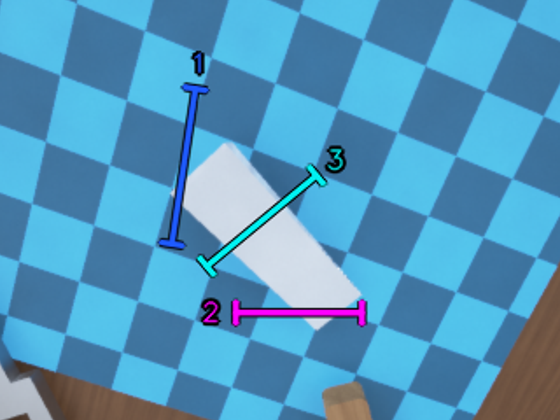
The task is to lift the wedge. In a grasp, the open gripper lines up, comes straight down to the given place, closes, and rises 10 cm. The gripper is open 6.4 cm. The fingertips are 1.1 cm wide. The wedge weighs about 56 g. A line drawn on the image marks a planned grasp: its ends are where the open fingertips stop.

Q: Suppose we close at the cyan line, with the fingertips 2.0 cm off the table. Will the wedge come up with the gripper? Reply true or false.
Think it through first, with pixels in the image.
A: Open fingertips: (206, 266) and (316, 175)
Way in: clear.
The fingers overlap it by 0.9 cm from their tips.
Width at the pads: 2.9 cm
Once gripped, the pads press on it head-on.
Weight: about 56 g
Center of mass: (257, 224), 0.1 cm horizontally from the middle of where it's gripped
The pads can hold that.
Answer: true
